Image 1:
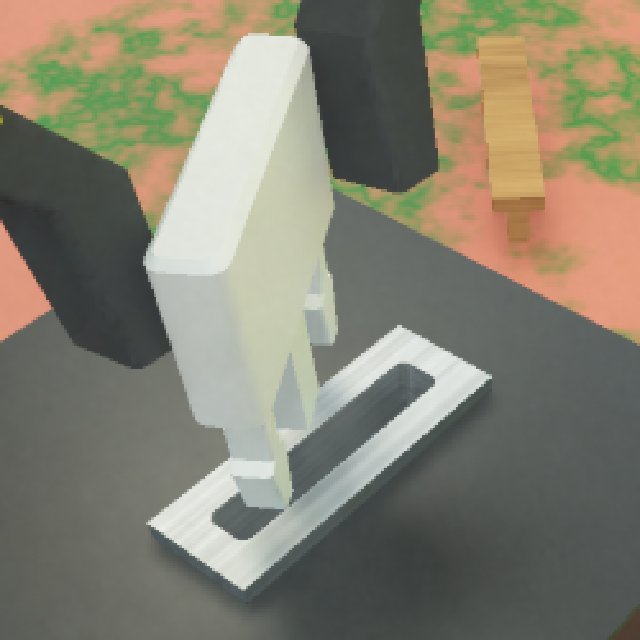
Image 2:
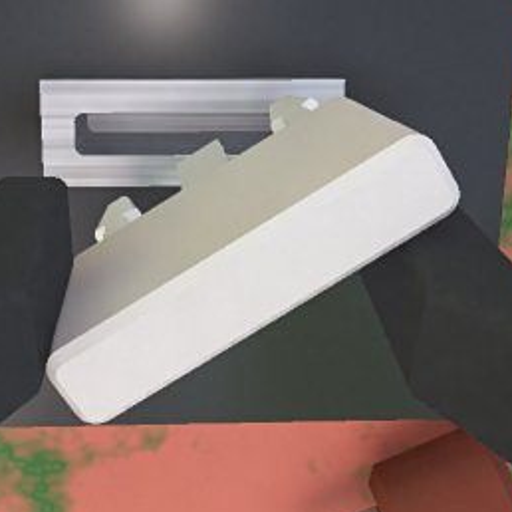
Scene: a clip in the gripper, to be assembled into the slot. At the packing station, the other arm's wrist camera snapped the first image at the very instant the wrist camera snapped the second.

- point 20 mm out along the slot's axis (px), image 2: x=200, y=169
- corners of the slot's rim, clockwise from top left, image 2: x=73, y=112, x=311, y=111, x=309, y=154, x=74, y=156

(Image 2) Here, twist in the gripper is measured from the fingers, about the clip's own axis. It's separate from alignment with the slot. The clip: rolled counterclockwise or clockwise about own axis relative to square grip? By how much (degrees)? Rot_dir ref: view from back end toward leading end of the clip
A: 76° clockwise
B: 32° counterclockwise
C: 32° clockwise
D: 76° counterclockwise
B
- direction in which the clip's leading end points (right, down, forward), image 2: [-0.07, -0.18, 0.98]
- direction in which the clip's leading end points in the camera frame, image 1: [0.02, 0.58, 0.81]

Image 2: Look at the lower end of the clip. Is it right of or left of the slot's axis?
right

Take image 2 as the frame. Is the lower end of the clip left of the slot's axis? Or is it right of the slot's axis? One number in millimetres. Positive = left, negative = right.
-2
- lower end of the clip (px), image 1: x=293, y=411
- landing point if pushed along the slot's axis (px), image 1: x=299, y=440

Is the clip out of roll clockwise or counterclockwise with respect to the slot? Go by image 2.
counterclockwise

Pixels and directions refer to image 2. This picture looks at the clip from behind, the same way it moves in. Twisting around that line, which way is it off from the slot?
Counterclockwise.

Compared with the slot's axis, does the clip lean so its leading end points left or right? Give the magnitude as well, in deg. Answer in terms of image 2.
left, 2°

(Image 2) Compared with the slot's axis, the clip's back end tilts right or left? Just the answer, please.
right
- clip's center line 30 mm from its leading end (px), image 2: x=236, y=244
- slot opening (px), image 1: x=328, y=446

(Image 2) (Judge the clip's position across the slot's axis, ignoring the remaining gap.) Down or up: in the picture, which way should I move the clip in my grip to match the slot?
up

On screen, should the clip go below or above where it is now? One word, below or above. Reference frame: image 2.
above
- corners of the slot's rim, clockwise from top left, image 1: x=205, y=518, x=402, y=359, x=440, y=380, x=244, y=544
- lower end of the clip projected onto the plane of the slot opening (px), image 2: x=203, y=156
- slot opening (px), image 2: x=193, y=133
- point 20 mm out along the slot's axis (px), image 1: x=308, y=326
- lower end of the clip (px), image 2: x=205, y=165
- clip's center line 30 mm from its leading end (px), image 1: x=249, y=216
